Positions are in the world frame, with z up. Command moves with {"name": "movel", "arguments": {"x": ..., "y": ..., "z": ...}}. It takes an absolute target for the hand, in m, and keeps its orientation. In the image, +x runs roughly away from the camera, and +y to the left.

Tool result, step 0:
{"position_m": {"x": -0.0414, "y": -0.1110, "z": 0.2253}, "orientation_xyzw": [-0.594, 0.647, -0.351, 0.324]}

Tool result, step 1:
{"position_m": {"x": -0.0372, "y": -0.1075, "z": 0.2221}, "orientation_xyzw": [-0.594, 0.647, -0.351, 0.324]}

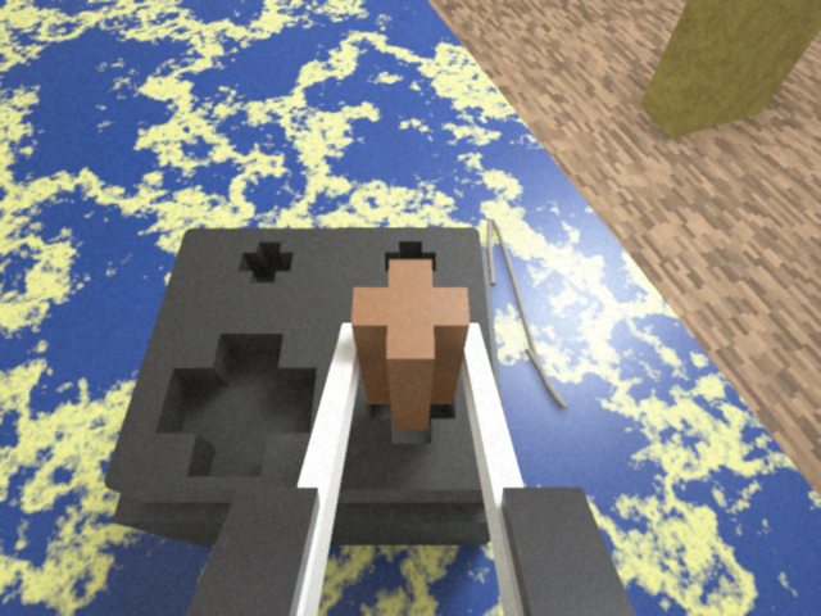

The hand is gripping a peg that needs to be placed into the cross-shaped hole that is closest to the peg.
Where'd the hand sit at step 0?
{"x": -0.0414, "y": -0.1110, "z": 0.2253}

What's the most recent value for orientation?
[-0.594, 0.647, -0.351, 0.324]

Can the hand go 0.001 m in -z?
{"name": "movel", "arguments": {"x": -0.0372, "y": -0.1075, "z": 0.2211}}

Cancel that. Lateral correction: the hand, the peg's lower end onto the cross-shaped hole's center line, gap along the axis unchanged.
{"name": "movel", "arguments": {"x": -0.0354, "y": -0.1076, "z": 0.2221}}
